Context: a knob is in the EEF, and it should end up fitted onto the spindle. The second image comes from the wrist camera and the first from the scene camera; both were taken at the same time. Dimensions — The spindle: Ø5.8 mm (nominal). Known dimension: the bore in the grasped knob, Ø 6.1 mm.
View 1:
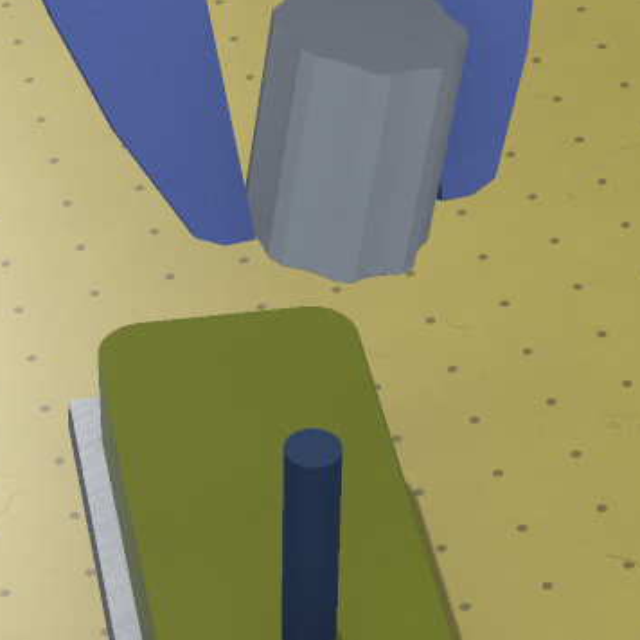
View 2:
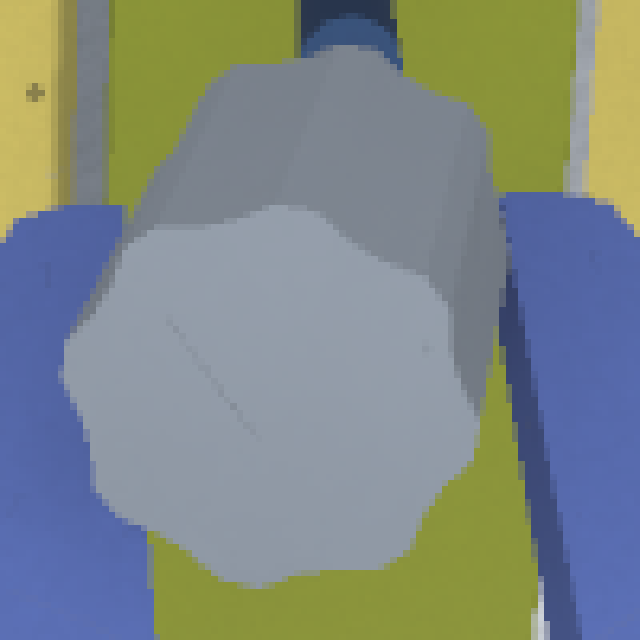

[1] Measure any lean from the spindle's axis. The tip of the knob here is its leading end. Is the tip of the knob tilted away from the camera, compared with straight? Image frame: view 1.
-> No
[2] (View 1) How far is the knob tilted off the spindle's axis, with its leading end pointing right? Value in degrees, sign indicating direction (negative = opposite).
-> -7
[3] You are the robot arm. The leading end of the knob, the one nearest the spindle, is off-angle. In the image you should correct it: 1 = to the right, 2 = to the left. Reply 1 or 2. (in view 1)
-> 1
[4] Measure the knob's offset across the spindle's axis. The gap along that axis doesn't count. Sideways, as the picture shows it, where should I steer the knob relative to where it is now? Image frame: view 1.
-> Further left
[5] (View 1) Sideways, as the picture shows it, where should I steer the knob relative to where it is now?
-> Further left
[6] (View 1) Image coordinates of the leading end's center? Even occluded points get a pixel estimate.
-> [334, 231]
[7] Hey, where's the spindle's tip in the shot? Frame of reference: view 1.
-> [313, 448]
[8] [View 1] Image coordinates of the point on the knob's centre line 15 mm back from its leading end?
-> [359, 90]
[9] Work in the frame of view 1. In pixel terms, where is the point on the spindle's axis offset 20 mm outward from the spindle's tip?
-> [316, 289]
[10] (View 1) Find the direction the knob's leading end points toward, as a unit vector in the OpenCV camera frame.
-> [-0.21, 0.78, 0.58]
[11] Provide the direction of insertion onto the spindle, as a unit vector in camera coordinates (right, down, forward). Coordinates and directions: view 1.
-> [-0.10, 0.74, 0.67]
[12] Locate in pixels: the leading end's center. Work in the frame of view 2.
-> [332, 212]
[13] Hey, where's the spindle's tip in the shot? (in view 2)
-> [350, 66]
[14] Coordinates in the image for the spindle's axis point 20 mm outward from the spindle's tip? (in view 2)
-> [360, 170]
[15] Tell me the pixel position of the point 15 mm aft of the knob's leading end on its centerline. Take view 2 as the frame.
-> [289, 335]
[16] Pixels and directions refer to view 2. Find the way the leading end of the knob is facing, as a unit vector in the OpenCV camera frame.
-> [0.23, -0.31, 0.92]
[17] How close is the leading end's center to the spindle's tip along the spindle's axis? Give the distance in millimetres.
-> 26.7 mm
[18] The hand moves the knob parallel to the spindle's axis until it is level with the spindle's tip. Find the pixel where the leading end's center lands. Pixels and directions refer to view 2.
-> [323, 66]
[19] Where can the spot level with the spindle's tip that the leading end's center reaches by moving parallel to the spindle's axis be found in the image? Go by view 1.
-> [328, 445]
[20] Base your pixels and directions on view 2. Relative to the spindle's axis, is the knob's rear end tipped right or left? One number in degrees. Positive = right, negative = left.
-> -8
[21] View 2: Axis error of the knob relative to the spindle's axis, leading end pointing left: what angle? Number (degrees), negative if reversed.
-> -8
